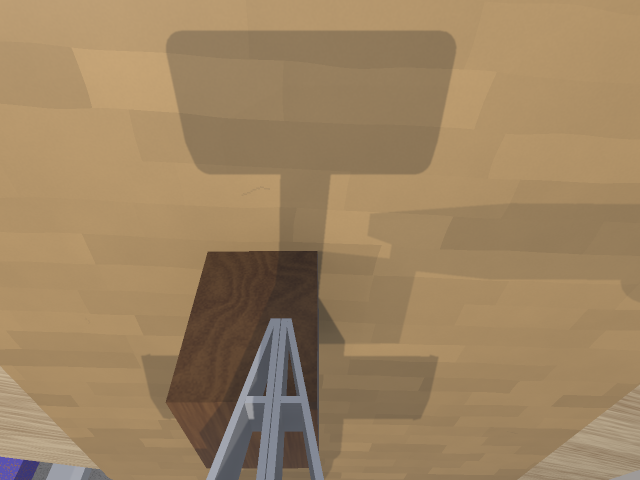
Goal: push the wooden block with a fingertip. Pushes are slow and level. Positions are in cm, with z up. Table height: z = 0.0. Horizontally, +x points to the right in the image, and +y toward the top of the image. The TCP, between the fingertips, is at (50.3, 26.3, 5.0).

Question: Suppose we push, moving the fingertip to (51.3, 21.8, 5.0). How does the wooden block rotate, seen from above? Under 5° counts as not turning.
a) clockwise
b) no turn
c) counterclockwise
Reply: a

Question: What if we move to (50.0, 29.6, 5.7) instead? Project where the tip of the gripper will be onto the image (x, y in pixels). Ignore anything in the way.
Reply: (256, 270)

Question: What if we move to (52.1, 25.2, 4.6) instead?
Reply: (343, 338)

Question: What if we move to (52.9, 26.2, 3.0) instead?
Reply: (369, 280)

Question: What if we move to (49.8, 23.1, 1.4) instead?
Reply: (282, 298)

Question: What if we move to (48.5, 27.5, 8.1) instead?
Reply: (183, 426)
